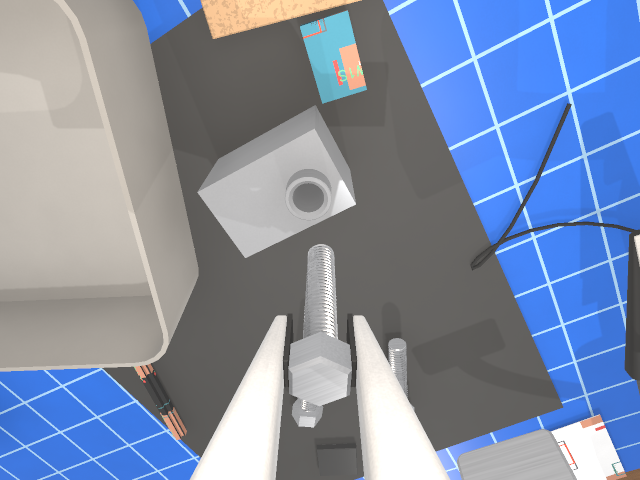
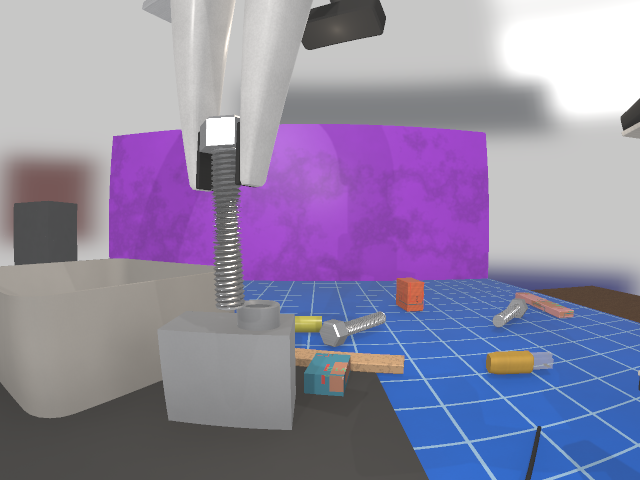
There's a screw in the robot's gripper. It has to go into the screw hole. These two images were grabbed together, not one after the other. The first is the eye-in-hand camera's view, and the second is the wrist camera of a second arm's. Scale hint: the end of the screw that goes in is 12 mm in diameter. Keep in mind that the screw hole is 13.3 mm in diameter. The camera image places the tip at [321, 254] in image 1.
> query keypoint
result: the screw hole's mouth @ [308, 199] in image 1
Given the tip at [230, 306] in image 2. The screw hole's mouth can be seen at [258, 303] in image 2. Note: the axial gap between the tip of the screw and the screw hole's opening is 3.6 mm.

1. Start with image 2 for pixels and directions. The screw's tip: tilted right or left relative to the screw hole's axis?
Right
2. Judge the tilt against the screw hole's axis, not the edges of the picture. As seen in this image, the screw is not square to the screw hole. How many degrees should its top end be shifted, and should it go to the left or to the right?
2 degrees, to the right
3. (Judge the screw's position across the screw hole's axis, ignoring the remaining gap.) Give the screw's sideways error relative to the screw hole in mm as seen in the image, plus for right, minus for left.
-11.7 mm
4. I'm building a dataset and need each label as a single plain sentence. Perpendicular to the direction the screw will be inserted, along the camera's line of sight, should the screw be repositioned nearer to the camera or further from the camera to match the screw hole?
It should be repositioned further from the camera.
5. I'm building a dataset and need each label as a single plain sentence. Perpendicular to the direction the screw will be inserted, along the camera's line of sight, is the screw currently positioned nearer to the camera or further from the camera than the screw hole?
It is positioned nearer to the camera.
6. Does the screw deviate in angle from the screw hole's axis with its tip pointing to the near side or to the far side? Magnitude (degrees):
Far side, 1°
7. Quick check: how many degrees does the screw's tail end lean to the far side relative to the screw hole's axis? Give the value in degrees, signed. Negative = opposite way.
-1
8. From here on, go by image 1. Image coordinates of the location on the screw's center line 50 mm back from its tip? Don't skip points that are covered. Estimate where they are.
[320, 333]
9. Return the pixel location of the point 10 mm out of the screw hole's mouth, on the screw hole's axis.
[307, 209]
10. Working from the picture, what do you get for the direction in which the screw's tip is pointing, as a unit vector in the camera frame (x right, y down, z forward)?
[0.01, -0.51, 0.86]
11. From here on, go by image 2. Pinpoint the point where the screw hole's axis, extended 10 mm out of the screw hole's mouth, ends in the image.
[257, 281]
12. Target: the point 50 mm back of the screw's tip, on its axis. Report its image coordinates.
[226, 177]
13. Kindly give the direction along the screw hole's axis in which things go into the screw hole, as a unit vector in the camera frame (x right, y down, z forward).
[0.00, 1.00, 0.03]
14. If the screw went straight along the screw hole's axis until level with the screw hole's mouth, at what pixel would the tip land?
[230, 315]
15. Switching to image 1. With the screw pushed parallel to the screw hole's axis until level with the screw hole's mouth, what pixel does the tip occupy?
[321, 250]
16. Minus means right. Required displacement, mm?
6.0 mm
